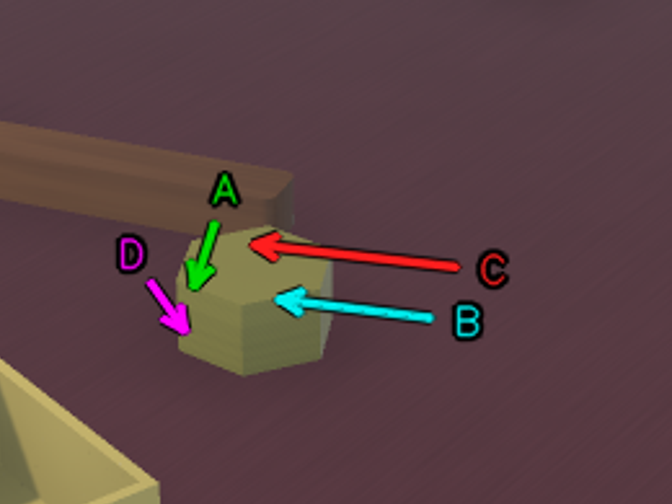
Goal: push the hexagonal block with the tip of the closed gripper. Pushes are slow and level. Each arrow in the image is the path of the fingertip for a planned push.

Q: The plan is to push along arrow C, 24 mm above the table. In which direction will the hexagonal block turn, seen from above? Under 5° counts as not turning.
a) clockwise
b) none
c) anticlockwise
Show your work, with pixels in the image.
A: The push goes from (456, 266) to (255, 244).
In the image, it goes mostly left.
The center of mass is at (255, 299). Projected to the push's height, it's at (255, 274).
The push's line passes above the center of mass.
Pushing left, above the center of mass, turns it counterclockwise.
Answer: c
